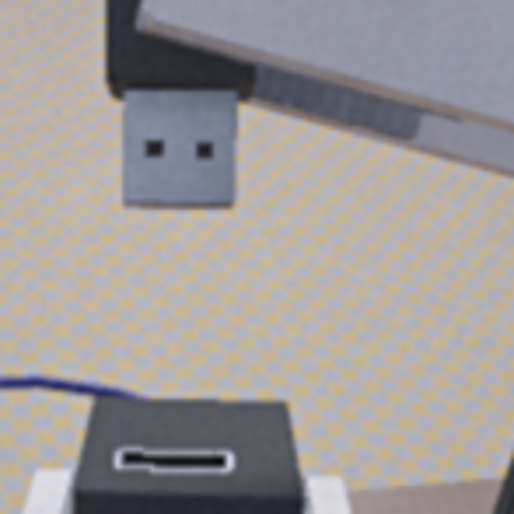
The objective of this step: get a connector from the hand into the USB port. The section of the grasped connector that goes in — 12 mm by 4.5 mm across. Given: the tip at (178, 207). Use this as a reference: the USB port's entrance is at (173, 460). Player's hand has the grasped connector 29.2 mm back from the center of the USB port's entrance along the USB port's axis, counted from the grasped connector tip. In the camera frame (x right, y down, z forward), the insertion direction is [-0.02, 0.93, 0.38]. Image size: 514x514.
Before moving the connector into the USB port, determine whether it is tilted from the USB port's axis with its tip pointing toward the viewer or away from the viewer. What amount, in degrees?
toward, 18 degrees

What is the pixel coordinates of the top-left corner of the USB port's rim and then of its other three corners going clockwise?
(121, 451), (226, 454), (227, 469), (119, 467)

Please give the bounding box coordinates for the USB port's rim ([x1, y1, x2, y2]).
[119, 451, 227, 469]

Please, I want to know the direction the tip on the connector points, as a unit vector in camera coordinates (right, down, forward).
[-0.02, 1.00, 0.07]

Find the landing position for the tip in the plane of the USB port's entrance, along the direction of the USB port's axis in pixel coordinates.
(173, 460)

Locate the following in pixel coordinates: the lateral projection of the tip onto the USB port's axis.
(178, 207)

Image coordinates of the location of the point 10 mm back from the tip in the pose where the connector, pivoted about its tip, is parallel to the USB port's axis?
(180, 111)

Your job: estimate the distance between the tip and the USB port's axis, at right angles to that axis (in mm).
0.0 mm
